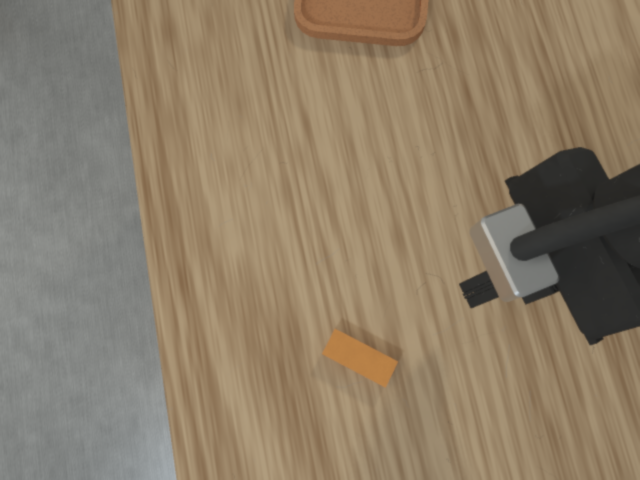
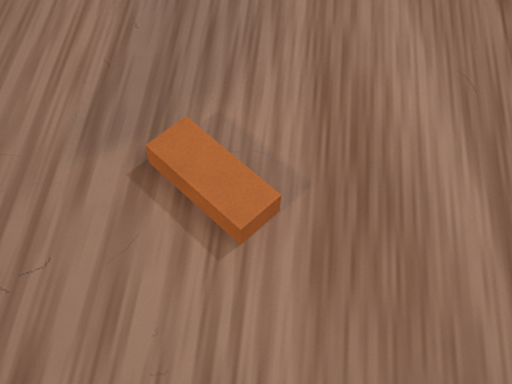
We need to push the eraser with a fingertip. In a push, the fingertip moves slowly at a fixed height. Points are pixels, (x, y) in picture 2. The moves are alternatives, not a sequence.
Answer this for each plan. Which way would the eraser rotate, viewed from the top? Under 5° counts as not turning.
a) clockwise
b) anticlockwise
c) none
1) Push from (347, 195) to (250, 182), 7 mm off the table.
a
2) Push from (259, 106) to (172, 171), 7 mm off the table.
b
